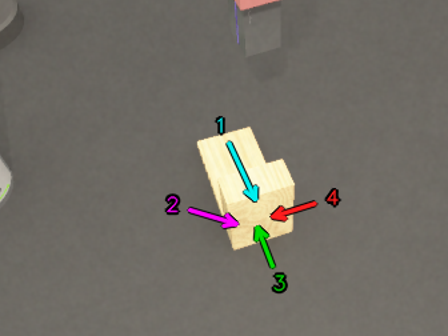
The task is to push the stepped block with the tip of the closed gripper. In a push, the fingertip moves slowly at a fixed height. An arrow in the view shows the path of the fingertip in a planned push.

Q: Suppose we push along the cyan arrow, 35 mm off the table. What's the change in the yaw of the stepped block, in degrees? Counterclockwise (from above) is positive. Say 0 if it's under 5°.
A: 0
